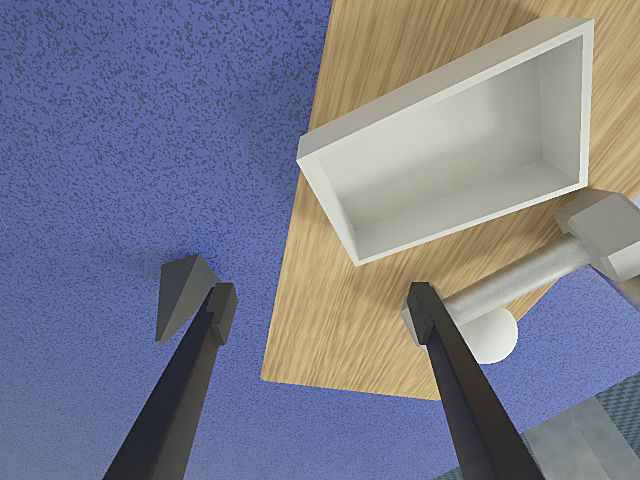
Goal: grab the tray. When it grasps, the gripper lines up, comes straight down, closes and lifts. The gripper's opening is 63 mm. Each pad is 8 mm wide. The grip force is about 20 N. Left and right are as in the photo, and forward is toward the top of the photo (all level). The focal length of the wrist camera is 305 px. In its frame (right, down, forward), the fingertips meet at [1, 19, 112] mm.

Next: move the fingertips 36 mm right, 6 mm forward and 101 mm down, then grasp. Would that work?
No.

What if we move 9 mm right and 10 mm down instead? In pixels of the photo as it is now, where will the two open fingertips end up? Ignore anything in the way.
[264, 273] and [425, 272]

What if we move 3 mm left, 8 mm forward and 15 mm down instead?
[232, 249] and [394, 249]

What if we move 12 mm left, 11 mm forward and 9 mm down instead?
[205, 252] and [376, 251]

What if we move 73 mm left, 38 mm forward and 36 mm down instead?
[51, 154] and [214, 153]
